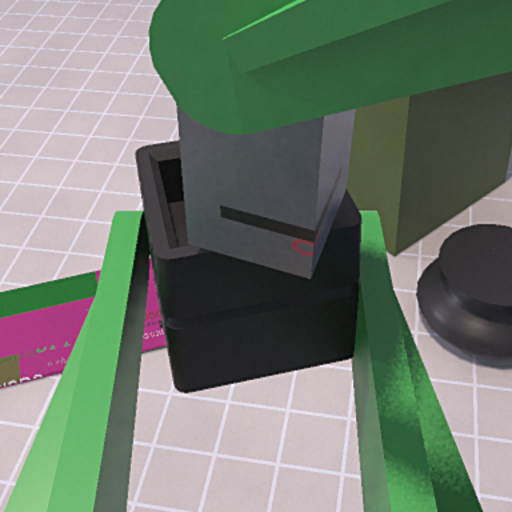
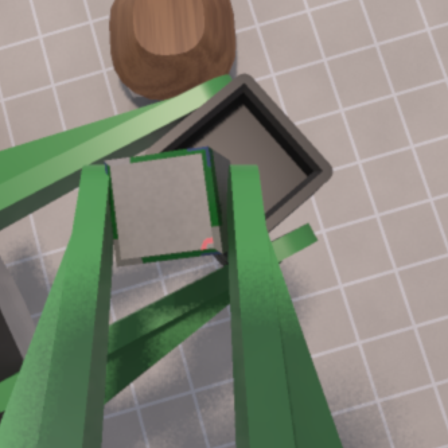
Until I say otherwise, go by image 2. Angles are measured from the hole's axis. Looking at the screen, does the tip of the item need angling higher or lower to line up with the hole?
Lower

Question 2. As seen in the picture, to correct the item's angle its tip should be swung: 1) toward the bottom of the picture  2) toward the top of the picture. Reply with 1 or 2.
1

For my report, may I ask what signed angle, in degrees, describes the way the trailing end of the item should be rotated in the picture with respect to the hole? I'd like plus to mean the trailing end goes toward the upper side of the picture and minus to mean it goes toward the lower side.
+7°

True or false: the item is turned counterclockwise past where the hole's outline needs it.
False

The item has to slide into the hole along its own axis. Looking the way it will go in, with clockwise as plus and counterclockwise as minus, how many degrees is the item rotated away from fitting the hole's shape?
+33°

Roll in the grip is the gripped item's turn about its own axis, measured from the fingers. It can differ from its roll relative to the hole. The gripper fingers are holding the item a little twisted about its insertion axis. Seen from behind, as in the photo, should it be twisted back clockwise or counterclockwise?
Clockwise

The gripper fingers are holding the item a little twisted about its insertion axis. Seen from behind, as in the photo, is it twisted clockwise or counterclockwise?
Counterclockwise

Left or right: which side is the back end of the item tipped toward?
Left

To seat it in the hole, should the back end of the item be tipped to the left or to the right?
right

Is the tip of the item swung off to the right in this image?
Yes.

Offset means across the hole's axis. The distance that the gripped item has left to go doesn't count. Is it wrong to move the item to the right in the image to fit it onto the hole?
No

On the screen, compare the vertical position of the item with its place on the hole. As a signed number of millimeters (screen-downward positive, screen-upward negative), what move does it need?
-7.9 mm

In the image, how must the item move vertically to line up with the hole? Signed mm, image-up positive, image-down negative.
+7.9 mm

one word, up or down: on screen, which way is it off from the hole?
down
